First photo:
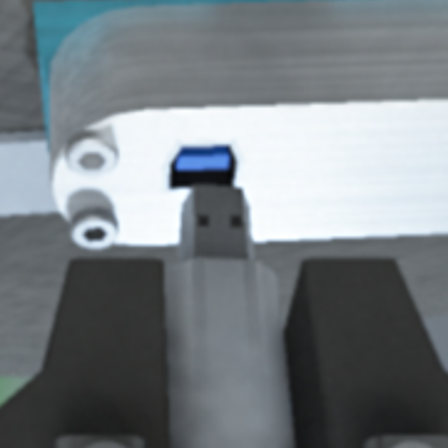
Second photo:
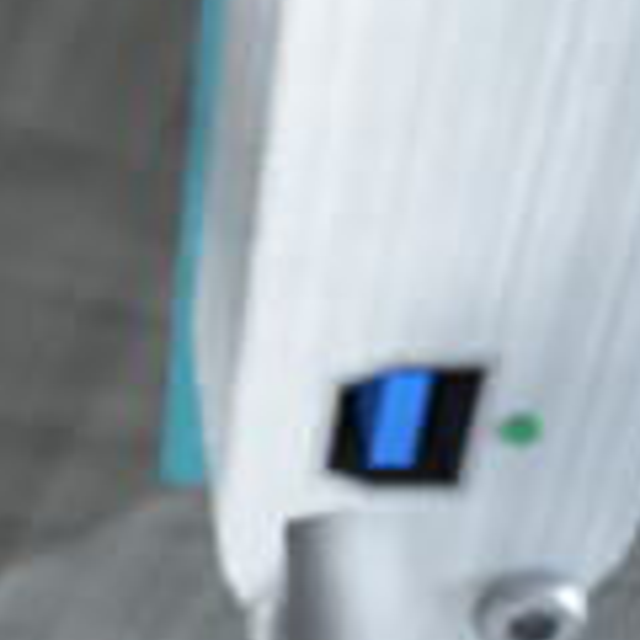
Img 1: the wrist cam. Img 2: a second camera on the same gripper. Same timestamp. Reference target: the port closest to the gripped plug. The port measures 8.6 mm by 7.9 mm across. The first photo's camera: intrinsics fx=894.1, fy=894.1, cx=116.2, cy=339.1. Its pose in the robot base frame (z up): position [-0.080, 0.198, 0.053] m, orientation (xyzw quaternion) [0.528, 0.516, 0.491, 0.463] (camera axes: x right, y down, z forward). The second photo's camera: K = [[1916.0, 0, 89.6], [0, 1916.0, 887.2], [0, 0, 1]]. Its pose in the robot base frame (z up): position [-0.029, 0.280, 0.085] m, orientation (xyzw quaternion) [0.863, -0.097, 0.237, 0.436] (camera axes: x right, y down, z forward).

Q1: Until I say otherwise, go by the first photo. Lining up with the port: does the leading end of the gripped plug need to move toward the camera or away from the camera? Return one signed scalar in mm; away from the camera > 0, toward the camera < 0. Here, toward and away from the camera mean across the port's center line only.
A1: 4.4

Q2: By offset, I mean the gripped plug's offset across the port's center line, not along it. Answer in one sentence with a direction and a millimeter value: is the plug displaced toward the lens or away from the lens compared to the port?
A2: It is displaced 4.4 mm toward the lens.

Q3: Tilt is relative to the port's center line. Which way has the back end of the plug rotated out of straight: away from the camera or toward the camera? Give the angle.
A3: Toward the camera, 6°

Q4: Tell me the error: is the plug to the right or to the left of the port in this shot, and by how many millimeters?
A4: To the right, 0.8 millimeters

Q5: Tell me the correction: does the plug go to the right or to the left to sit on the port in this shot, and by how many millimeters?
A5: To the left, 0.8 millimeters

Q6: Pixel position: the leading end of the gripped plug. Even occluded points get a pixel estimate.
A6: (214, 208)

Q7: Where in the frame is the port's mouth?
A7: (203, 167)

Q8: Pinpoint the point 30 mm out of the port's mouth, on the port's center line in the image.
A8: (229, 376)

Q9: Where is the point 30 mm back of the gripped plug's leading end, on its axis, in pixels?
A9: (225, 433)

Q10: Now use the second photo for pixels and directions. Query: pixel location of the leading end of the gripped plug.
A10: (346, 558)

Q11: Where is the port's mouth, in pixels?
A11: (401, 428)

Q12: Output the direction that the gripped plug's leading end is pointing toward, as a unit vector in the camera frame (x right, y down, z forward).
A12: [0.05, -0.84, 0.54]

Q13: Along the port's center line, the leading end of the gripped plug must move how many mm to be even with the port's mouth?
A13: 10.3 mm

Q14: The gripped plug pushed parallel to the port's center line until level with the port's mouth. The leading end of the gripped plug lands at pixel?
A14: (321, 428)

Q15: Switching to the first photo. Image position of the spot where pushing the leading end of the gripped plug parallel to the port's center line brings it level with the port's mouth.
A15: (206, 141)

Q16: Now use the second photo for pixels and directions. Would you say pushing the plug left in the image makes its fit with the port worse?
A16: Yes

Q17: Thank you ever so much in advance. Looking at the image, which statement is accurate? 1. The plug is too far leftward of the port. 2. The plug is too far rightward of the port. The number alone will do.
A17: 1
